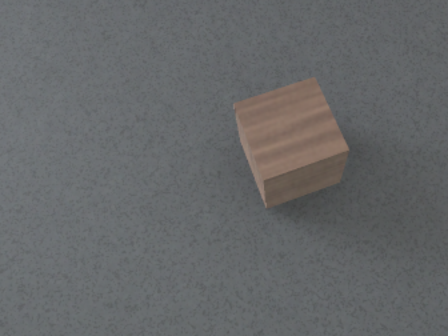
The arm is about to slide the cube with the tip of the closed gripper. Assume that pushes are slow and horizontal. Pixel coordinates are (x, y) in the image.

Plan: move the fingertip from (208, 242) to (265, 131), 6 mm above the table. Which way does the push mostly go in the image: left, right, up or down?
up

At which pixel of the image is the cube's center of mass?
(289, 145)

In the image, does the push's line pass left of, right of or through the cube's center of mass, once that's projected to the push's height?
Left of it

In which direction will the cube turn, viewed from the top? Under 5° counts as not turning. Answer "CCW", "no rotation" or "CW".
CW
